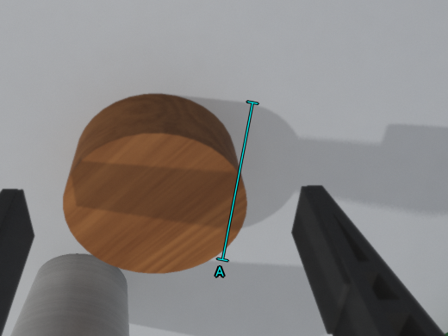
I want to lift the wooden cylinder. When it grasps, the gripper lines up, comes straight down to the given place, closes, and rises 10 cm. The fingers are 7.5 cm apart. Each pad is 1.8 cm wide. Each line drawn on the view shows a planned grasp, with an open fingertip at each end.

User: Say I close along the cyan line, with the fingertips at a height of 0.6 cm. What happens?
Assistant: It slips out as the fingers close.
